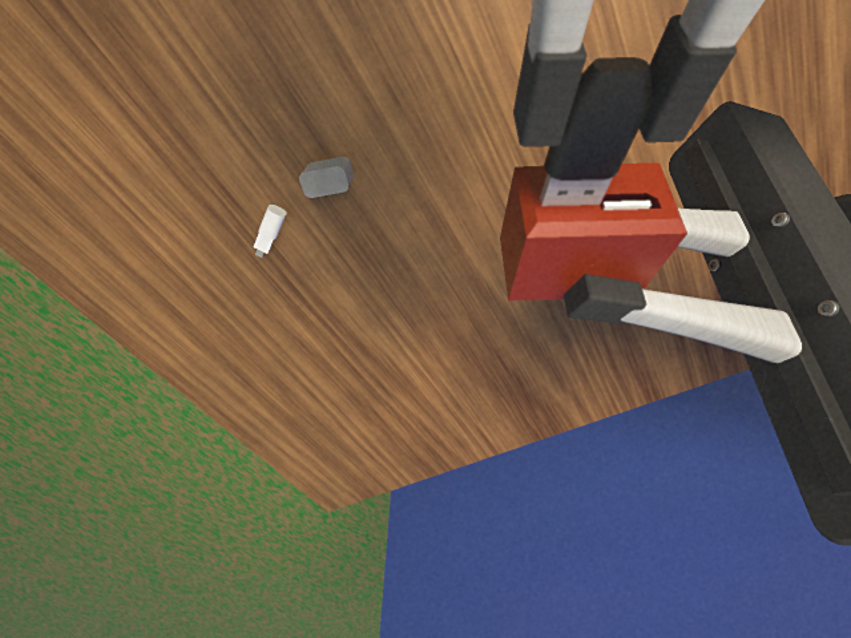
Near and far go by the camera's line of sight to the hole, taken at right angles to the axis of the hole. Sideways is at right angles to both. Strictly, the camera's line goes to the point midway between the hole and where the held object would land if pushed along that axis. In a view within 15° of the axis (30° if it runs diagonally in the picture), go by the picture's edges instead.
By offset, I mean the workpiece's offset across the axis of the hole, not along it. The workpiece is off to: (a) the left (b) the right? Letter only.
a
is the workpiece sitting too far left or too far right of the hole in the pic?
too far left
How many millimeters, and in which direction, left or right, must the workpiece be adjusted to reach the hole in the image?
13.1 mm, right
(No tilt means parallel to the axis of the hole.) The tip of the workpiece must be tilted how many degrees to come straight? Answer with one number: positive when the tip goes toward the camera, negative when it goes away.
-2.1°
